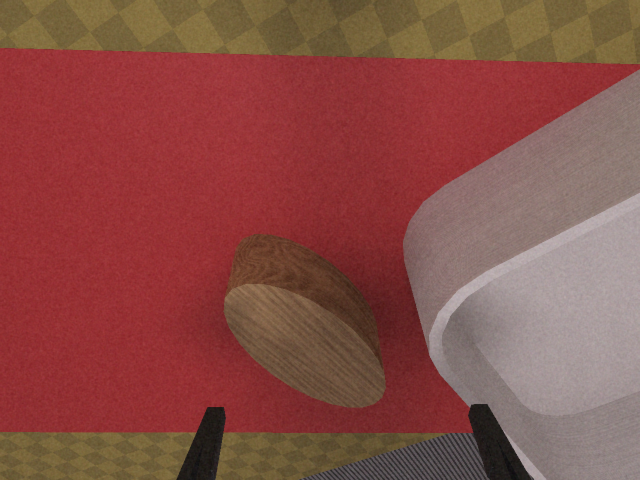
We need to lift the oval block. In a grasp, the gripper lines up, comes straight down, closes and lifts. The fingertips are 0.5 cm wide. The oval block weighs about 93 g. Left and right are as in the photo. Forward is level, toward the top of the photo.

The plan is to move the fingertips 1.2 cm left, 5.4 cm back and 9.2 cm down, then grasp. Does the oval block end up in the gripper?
Yes

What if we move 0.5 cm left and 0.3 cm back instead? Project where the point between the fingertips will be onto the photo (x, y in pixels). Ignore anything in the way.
[329, 417]

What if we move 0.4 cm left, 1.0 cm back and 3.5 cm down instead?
[329, 345]

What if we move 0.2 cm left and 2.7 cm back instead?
[339, 463]
